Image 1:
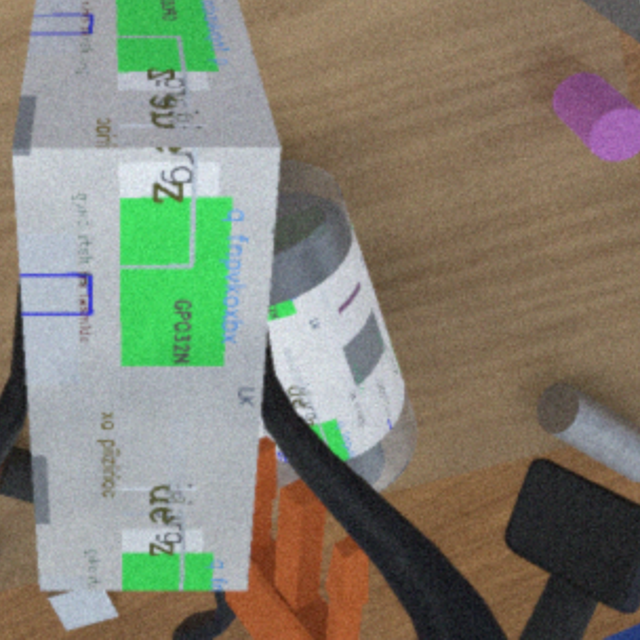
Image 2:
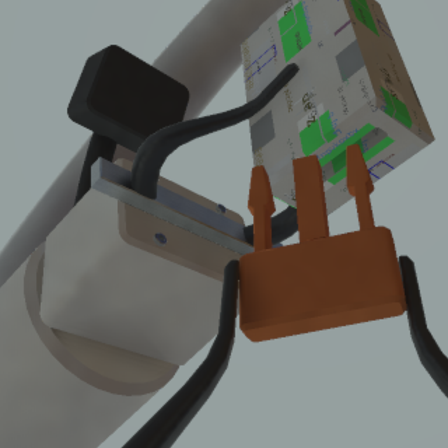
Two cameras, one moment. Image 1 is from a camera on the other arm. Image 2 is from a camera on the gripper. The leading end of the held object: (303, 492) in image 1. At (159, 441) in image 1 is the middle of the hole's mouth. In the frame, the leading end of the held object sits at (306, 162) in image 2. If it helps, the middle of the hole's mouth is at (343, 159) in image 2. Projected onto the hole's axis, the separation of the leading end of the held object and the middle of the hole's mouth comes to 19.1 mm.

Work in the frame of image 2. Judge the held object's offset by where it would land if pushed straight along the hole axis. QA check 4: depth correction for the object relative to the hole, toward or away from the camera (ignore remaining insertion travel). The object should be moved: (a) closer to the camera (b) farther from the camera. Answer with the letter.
b
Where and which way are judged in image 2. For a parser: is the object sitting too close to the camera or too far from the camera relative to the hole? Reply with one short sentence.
It is too close to the camera.
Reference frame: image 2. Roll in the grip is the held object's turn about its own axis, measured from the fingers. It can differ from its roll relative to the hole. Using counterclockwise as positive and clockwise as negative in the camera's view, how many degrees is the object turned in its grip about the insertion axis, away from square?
+14°
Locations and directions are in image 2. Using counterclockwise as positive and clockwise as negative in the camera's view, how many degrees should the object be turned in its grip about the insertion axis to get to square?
-14°
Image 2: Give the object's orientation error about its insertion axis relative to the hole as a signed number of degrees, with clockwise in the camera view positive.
29°
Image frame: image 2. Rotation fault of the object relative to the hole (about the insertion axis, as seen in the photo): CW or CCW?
CW
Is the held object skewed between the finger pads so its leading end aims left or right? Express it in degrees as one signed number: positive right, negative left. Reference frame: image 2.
-3
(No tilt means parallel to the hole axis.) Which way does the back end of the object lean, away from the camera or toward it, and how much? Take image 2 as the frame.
Away from the camera, 3 degrees.
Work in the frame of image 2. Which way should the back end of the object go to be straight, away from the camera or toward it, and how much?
Toward the camera, 3 degrees.
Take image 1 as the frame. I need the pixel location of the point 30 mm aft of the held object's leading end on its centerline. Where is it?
(294, 615)
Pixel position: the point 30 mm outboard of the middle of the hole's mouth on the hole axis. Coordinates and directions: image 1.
(157, 562)
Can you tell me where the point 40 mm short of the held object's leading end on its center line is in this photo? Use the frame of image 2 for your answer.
(322, 314)
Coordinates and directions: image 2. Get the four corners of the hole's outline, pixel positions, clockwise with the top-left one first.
(300, 183), (376, 126), (389, 134), (313, 190)
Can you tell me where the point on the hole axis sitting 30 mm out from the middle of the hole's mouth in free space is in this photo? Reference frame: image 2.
(365, 244)
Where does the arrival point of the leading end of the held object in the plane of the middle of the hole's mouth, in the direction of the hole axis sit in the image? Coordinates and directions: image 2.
(296, 109)
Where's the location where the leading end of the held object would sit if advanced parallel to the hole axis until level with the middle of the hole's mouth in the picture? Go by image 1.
(311, 413)
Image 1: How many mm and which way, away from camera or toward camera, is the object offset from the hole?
9.9 mm away from the camera.
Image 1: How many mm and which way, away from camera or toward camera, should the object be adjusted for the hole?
9.9 mm toward the camera.
